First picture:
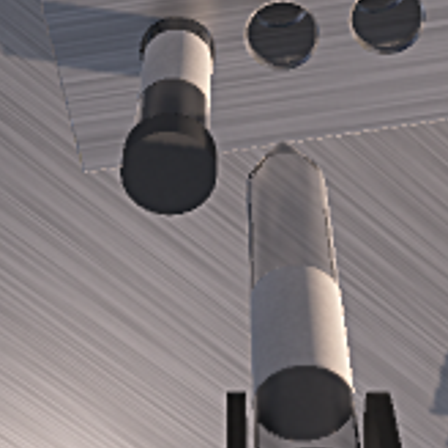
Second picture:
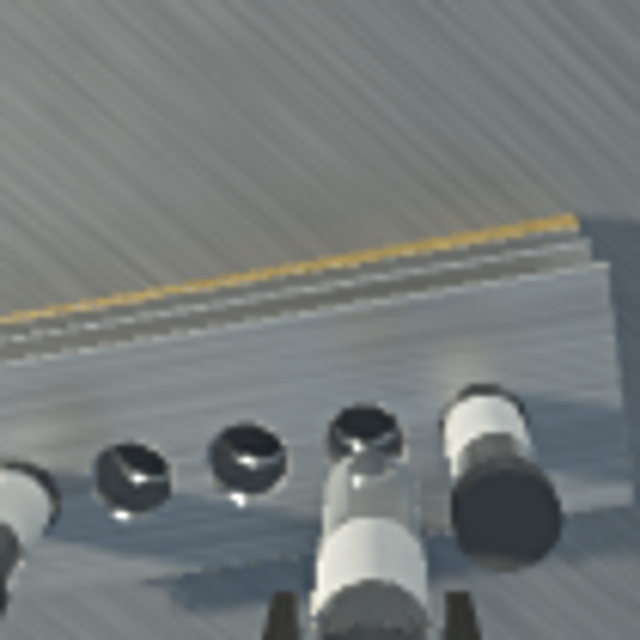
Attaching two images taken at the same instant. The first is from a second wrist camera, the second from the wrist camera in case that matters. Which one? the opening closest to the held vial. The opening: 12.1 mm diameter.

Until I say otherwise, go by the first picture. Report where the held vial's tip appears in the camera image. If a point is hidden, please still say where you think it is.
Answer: x=282, y=149
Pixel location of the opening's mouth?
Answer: x=281, y=35
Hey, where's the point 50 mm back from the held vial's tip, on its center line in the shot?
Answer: x=301, y=372
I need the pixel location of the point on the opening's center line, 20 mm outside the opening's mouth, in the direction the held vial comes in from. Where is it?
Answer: x=287, y=87
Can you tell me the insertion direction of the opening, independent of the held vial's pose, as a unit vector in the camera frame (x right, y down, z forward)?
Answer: [0.00, -0.47, 0.88]
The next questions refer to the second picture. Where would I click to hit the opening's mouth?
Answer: x=365, y=443
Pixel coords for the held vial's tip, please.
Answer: x=371, y=471
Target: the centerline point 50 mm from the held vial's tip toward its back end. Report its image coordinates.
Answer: x=371, y=614
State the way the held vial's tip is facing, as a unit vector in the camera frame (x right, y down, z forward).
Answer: [0.00, -0.32, 0.95]
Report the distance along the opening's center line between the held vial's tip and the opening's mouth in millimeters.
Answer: 29.6 mm
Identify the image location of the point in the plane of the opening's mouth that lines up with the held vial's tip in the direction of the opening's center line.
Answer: x=371, y=408
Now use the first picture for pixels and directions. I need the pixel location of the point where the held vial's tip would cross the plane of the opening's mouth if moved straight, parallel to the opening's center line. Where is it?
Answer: x=275, y=65
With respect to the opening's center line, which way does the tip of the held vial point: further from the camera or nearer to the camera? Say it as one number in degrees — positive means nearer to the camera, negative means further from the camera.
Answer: 2
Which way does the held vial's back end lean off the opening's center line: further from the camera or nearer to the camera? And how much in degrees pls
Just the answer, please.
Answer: Further, 2°
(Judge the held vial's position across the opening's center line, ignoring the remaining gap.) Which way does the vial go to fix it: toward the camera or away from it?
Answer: Toward the camera, 5.6 mm.
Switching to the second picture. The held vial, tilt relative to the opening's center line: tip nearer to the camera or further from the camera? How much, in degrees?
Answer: Further, 2°
